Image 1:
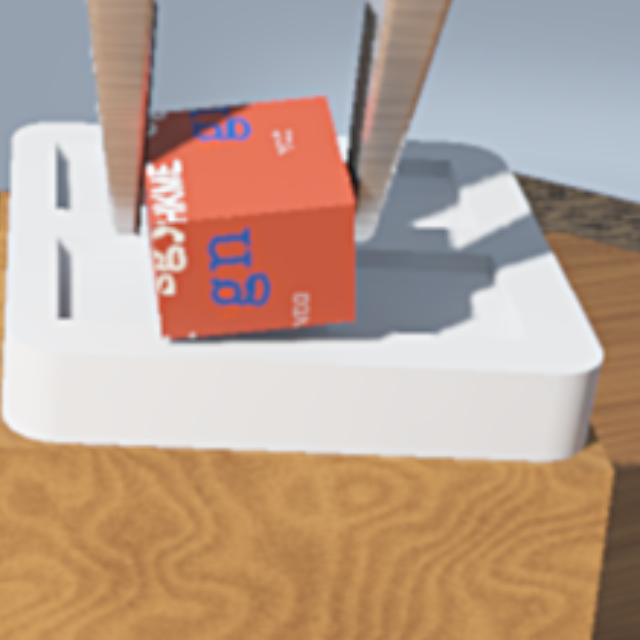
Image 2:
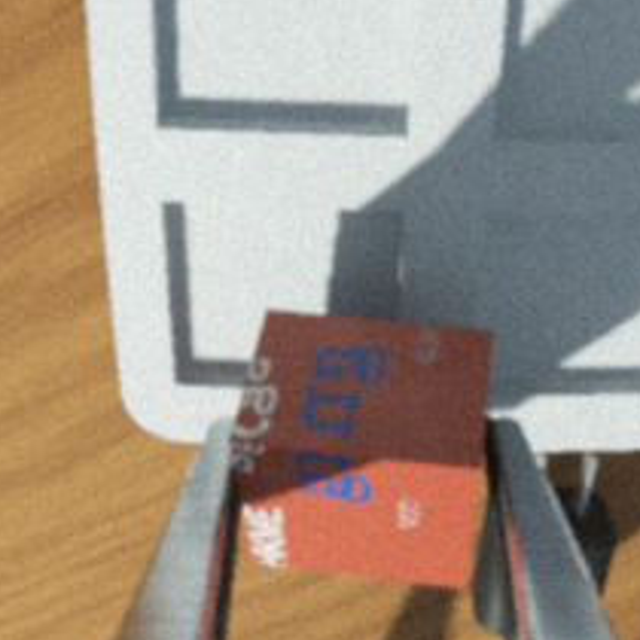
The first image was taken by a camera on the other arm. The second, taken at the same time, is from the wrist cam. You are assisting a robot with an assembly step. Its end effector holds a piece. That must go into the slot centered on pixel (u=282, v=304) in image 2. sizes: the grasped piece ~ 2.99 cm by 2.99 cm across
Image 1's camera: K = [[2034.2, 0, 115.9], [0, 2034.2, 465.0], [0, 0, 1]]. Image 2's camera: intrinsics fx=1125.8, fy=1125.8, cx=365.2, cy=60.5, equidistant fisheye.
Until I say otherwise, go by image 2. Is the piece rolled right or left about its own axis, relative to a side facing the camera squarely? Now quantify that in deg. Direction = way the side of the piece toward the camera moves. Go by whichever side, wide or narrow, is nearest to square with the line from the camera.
left, 6°
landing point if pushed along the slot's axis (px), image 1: (243, 309)
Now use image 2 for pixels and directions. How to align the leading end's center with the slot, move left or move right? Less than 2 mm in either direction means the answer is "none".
left
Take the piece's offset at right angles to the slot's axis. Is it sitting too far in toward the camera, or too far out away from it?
Too far out away from it
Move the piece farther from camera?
No
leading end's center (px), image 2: (379, 389)
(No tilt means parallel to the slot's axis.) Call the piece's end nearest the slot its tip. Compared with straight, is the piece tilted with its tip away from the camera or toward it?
It's tilted with its tip toward the camera.
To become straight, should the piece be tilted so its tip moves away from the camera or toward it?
It should be tilted so its tip moves away from the camera.
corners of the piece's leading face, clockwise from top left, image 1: (146, 227), (327, 209), (354, 320), (161, 340)
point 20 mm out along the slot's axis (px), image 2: (272, 399)
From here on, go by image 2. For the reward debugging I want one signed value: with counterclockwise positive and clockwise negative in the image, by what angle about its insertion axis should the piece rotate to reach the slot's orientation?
-2°
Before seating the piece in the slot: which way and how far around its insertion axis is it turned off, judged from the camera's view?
counterclockwise 2°
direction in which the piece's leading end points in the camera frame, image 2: [0.15, -0.57, 0.81]
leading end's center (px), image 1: (246, 272)
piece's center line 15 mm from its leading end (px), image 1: (243, 194)
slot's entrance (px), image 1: (154, 279)
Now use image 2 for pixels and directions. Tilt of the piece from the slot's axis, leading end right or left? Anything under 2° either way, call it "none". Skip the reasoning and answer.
right
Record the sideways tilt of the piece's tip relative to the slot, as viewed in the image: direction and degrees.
Right, 8°
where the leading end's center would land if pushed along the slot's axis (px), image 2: (379, 360)
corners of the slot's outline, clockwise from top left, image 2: (160, 200), (404, 209), (392, 394), (173, 385)
